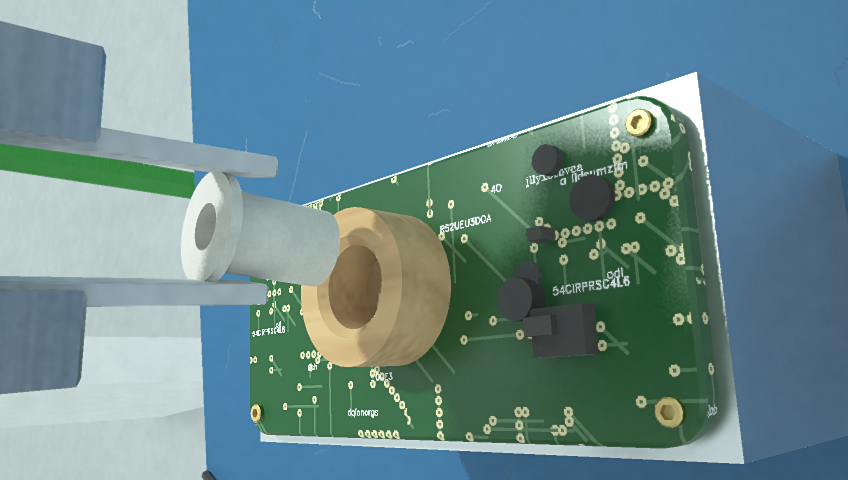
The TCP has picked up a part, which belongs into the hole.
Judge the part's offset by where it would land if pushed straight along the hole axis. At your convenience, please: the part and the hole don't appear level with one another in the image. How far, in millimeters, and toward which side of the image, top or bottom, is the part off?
Toward the top, 6.8 mm
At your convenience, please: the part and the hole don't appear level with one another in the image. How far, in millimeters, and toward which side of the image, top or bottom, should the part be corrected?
Toward the bottom, 6.8 mm
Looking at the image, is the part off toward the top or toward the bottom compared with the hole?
It's off toward the top of the image.
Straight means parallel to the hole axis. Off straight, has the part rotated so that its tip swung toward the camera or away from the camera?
Toward the camera
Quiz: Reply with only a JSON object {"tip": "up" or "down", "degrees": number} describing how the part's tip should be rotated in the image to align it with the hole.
{"tip": "up", "degrees": 4}
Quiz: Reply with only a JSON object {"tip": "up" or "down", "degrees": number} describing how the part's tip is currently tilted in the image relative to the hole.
{"tip": "down", "degrees": 4}
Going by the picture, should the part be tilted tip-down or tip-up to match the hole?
tip-up
